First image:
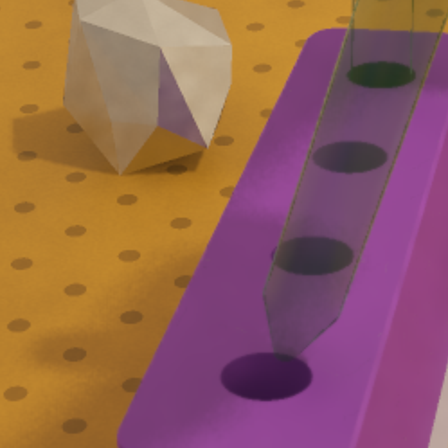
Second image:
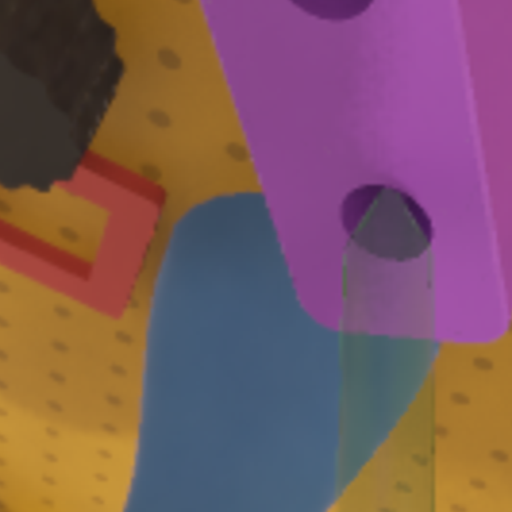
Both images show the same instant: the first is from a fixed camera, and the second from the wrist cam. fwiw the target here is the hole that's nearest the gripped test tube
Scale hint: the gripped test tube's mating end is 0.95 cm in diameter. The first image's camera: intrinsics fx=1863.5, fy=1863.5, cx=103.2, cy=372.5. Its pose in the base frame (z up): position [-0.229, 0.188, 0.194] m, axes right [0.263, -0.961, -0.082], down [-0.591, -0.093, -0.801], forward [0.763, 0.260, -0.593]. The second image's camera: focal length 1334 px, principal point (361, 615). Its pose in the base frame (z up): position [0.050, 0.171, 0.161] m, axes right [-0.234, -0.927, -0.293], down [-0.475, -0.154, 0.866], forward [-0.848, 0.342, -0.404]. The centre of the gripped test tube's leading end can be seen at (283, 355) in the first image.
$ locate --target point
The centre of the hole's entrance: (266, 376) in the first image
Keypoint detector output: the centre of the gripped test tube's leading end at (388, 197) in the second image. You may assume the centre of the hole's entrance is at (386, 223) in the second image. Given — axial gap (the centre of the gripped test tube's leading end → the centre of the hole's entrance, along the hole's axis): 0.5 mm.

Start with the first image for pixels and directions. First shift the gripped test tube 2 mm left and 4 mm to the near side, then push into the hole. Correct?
Not yet. Tilt the gripped test tube's tail end 15° left and 9° to the far side, pivoting on its tip. Then make that move, and push it straight in.

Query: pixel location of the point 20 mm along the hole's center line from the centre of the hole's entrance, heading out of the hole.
(264, 225)

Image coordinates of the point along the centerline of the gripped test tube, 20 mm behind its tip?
(328, 223)

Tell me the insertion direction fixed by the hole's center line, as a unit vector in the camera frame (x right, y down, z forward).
[0.06, 0.85, 0.52]

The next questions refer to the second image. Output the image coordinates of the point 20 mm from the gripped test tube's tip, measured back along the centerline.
(387, 340)

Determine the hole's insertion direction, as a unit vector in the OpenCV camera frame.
[0.31, -0.82, 0.48]

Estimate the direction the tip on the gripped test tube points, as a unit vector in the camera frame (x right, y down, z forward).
[0.02, -0.88, 0.48]

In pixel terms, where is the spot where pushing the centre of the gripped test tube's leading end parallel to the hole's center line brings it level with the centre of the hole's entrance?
(389, 194)

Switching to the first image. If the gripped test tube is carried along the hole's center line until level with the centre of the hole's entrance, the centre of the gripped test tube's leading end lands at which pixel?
(283, 359)
